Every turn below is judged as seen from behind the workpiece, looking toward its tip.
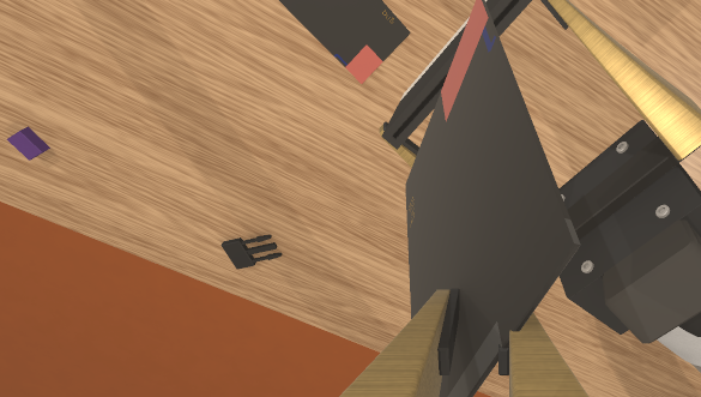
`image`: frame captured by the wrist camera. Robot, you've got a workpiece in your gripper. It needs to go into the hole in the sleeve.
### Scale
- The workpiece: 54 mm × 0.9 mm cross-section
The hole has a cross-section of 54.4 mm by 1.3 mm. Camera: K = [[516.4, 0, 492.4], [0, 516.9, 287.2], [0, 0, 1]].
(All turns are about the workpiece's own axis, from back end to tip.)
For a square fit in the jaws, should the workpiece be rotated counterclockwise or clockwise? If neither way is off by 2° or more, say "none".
Counterclockwise
